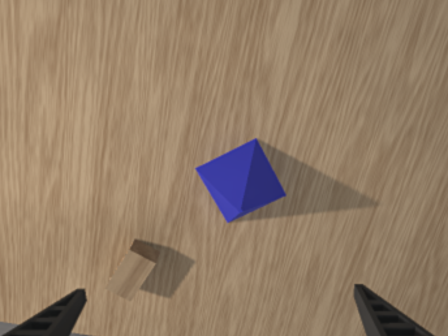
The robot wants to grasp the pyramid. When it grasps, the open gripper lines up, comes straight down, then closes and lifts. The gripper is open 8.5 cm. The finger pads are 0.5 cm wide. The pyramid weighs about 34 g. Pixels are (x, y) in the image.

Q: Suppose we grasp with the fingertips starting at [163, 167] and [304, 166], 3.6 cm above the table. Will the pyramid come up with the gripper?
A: No
